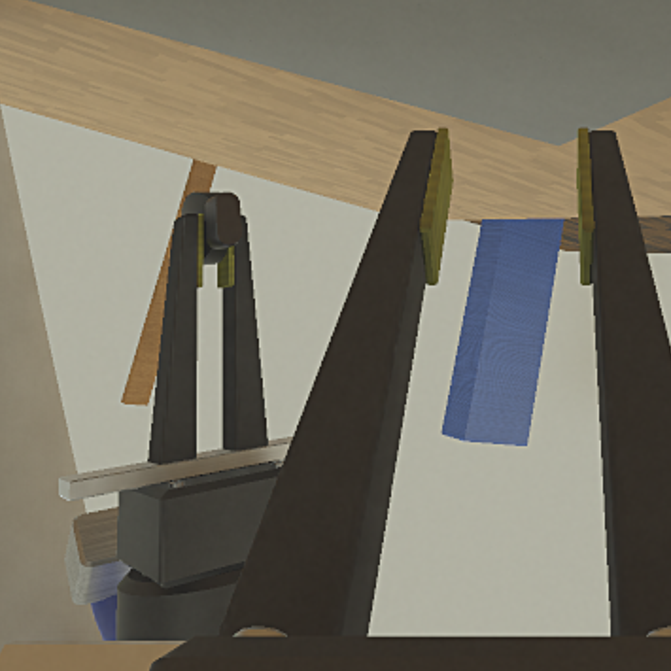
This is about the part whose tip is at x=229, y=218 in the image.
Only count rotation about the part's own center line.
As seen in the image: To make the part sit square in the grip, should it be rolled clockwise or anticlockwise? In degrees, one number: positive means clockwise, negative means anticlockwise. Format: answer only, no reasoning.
+3
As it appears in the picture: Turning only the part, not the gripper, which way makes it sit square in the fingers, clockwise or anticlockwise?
clockwise
